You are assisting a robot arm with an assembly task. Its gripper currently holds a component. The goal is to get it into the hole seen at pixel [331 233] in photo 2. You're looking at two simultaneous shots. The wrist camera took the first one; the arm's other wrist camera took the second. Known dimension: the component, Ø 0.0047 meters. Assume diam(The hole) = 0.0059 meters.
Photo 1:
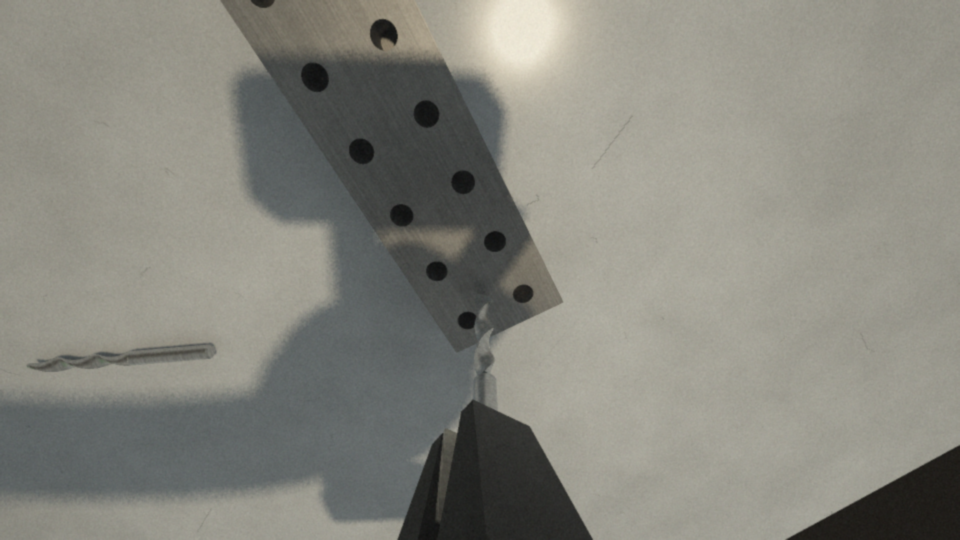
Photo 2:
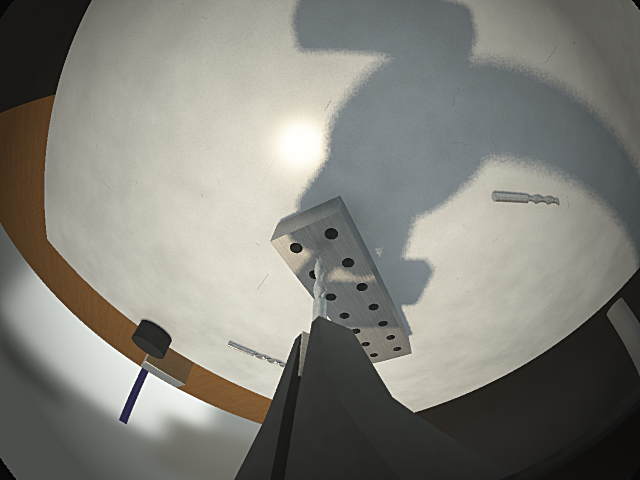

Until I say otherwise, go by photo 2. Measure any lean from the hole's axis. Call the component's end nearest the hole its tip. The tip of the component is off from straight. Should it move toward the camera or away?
toward
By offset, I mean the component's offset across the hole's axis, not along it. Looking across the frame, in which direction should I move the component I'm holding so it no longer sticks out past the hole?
To the right.
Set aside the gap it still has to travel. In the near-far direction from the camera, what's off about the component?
It's too far from the camera.
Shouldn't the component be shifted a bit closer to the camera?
Yes
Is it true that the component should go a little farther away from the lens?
No
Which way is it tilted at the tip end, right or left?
left
